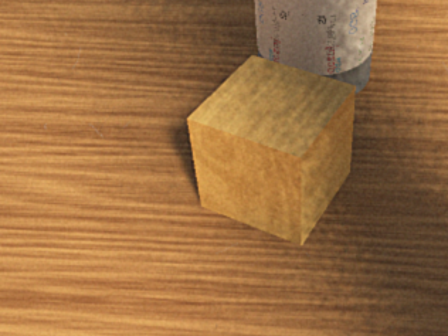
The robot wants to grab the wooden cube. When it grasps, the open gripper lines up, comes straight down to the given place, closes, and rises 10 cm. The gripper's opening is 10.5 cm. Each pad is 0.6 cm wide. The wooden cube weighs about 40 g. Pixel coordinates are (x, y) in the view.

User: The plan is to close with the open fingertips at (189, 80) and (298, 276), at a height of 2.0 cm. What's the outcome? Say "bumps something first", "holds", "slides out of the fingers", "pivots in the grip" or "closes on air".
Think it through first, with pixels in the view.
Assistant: Way in: clear.
The fingers overlap it by 2.1 cm from their tips.
They meet a corner or a slope.
That's too steep for friction to hold.
Answer: slides out of the fingers
